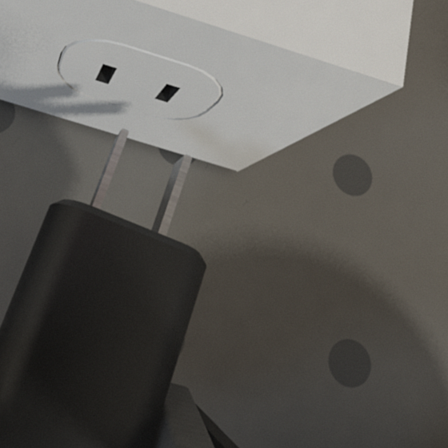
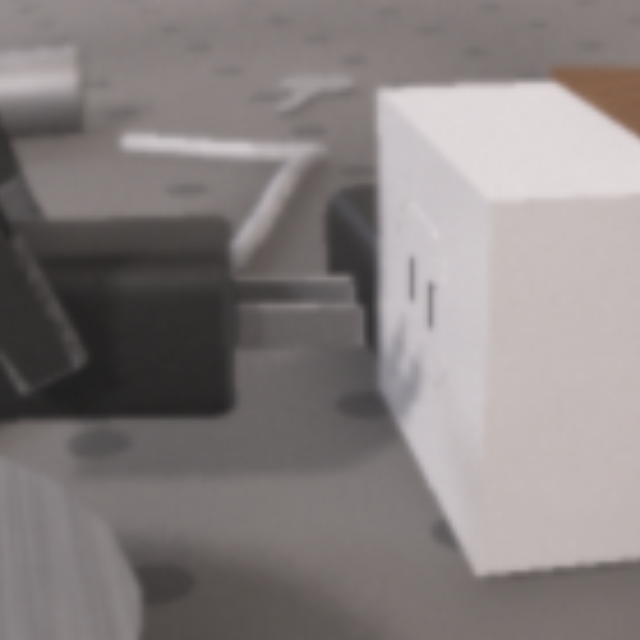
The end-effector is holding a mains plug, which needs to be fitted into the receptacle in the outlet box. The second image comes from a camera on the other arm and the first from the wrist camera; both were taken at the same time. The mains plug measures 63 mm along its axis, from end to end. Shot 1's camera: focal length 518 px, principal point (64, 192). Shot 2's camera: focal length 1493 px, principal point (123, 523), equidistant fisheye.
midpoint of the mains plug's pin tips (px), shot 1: (152, 146)
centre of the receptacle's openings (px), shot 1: (136, 84)
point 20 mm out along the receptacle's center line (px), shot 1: (112, 179)
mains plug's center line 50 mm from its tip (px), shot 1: (58, 408)
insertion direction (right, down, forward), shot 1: [0.25, -0.94, 0.23]
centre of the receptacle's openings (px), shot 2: (421, 292)
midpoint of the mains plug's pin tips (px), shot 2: (356, 311)
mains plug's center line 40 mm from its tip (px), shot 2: (89, 317)
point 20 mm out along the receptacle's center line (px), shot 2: (293, 301)
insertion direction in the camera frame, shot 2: [1.00, -0.09, 0.02]
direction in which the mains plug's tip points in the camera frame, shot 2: [1.00, -0.02, -0.07]
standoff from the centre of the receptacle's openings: 11.5 mm
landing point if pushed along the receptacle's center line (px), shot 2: (430, 305)
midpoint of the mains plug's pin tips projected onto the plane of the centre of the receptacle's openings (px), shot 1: (165, 93)
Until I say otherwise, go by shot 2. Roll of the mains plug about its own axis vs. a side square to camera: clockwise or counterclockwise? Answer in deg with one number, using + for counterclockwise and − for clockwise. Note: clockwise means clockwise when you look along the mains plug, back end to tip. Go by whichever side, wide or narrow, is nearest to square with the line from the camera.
-19
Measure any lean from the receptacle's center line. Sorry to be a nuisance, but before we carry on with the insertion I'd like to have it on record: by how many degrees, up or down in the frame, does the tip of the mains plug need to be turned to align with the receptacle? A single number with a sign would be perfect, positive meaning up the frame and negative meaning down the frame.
+3°
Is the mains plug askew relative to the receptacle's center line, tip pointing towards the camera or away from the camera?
towards
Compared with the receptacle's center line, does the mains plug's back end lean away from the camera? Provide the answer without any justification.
yes
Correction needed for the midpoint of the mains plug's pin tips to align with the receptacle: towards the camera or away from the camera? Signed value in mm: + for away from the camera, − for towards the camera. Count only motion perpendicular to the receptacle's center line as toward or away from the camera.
5.6
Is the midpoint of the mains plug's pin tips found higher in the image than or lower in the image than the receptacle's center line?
lower
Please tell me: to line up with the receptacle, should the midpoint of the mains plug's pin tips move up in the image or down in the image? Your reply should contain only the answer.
up
